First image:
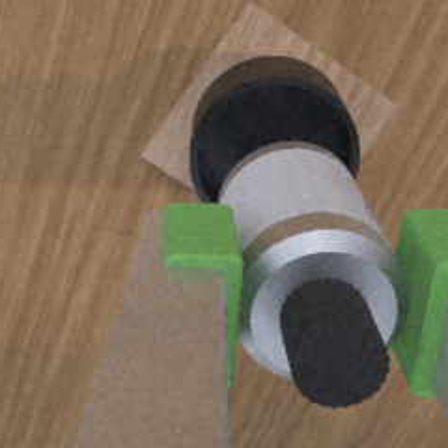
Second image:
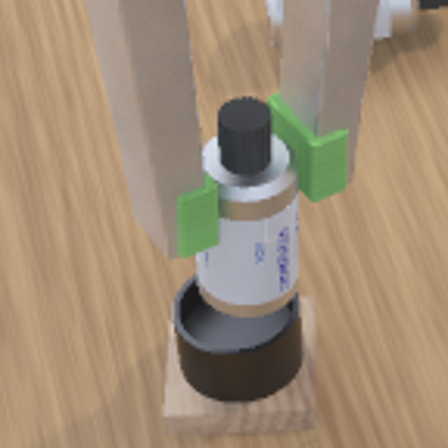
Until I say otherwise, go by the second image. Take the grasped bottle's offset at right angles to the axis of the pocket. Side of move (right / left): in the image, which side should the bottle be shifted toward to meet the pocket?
Left
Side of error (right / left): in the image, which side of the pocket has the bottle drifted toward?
Right
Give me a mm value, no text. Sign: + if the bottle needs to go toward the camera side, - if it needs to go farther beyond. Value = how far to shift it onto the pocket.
-3.1
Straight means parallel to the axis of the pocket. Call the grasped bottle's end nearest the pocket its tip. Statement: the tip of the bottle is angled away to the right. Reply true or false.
false
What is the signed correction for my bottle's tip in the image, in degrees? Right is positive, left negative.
4°
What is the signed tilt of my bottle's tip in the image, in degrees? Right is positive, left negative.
-4°
